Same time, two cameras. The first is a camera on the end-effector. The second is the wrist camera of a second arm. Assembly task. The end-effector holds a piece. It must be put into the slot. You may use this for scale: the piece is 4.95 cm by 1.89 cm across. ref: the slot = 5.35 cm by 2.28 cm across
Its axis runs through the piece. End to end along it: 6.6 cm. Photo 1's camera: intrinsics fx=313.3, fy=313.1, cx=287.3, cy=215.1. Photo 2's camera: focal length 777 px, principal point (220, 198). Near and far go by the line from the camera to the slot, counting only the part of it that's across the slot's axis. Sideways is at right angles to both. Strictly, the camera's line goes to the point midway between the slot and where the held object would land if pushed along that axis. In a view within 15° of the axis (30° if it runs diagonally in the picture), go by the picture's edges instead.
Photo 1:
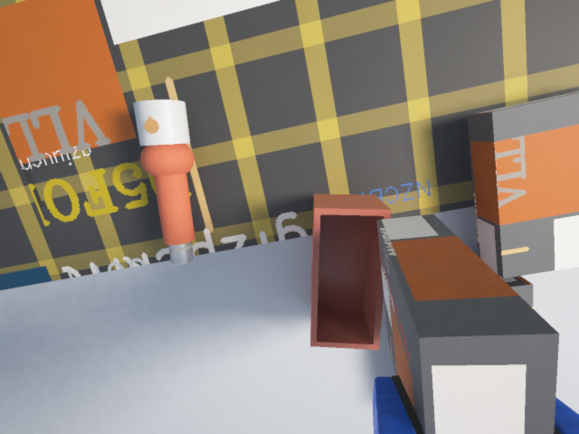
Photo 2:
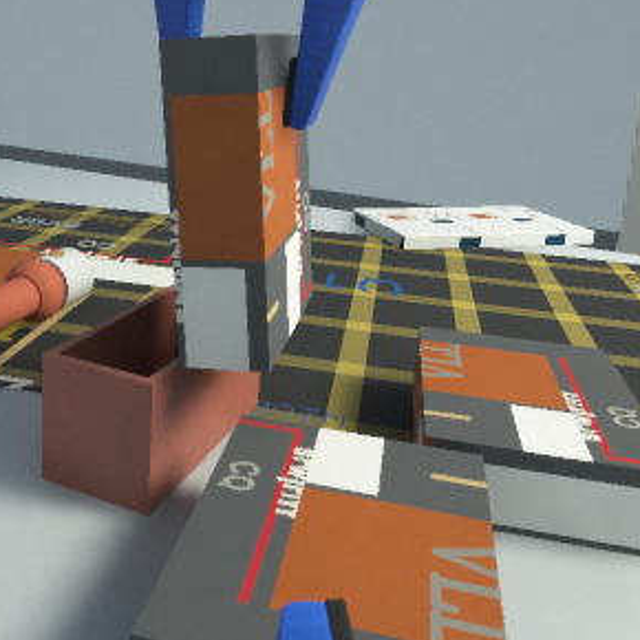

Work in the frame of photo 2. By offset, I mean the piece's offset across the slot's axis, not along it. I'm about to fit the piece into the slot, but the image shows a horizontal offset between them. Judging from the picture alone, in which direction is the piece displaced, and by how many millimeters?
Right, 20.8 mm.
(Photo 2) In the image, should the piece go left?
Yes
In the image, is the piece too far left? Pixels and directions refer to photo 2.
No
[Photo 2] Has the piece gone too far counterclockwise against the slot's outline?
Yes
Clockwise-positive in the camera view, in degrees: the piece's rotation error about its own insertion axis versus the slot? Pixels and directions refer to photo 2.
-9°
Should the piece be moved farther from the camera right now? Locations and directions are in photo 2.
Yes
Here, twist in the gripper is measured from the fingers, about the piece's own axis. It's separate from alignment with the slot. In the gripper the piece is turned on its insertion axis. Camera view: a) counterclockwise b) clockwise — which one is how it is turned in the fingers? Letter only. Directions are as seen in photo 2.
a
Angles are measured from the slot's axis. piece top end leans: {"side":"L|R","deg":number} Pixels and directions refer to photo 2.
{"side":"L","deg":6}
